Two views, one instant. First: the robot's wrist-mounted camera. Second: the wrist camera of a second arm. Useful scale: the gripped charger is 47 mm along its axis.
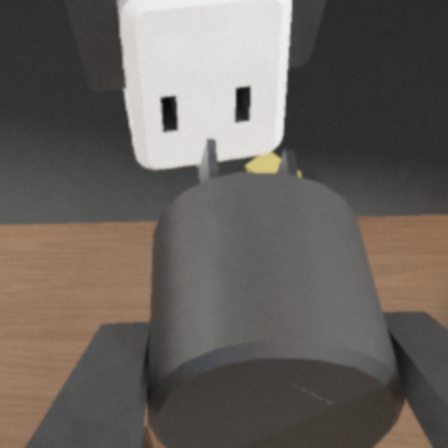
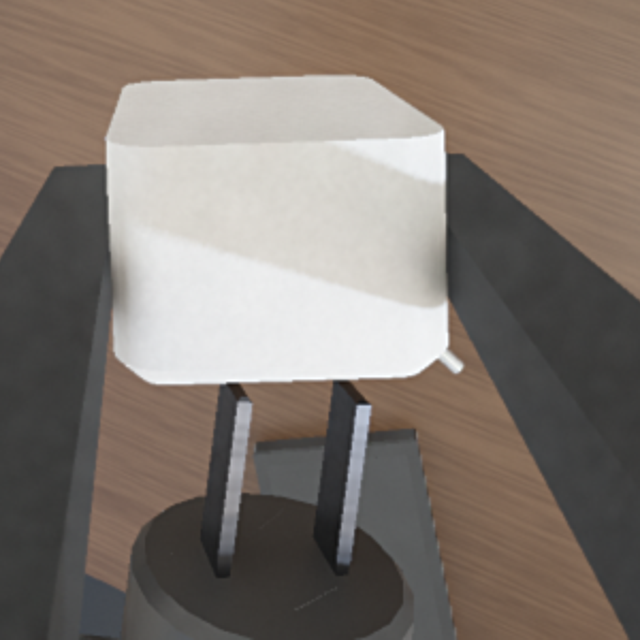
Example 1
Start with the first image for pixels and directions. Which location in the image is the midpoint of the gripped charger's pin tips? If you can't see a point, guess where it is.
(245, 157)
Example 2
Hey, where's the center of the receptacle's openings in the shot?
(206, 109)
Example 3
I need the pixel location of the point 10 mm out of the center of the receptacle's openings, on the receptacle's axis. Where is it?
(218, 146)
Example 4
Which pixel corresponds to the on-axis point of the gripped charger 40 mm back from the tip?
(270, 369)
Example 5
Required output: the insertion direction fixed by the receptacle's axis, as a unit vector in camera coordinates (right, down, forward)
[-0.19, -0.66, 0.73]
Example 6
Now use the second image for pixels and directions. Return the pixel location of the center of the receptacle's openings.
(252, 291)
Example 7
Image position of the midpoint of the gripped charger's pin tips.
(295, 386)
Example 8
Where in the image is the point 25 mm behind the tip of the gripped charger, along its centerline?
(264, 621)
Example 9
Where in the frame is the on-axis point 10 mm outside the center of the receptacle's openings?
(254, 388)
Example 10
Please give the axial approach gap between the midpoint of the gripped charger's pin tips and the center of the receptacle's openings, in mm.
11 mm
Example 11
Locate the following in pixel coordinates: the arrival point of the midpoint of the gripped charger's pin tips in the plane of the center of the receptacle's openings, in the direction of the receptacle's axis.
(292, 281)
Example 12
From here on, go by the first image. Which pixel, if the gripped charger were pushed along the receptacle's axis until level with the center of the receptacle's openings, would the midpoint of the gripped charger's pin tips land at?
(231, 117)
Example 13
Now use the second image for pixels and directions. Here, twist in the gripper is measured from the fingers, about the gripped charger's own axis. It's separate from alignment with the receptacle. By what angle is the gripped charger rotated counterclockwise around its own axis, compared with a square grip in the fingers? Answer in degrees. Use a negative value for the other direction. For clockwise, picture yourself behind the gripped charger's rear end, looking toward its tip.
-12.7
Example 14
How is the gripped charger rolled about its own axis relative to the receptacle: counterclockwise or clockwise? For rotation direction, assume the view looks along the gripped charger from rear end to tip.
clockwise
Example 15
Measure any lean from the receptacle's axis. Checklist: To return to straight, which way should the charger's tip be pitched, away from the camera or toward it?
The tip should be pitched 2.3° toward the camera.
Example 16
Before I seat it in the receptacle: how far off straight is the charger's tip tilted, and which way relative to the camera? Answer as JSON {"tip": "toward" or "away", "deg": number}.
{"tip": "away", "deg": 2.3}
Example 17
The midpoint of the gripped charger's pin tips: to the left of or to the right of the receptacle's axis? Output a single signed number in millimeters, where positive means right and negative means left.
4
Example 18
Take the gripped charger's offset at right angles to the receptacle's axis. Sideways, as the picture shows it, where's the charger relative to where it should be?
Too far right
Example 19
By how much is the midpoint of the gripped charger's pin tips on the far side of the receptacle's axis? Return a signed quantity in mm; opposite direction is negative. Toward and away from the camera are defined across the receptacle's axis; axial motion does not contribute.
3
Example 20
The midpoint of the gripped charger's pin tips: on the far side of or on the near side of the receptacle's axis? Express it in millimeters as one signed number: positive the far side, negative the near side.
3
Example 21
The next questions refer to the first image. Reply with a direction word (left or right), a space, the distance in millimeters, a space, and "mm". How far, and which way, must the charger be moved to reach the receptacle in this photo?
left 4 mm
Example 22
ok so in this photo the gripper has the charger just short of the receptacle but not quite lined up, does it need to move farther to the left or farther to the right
farther to the left
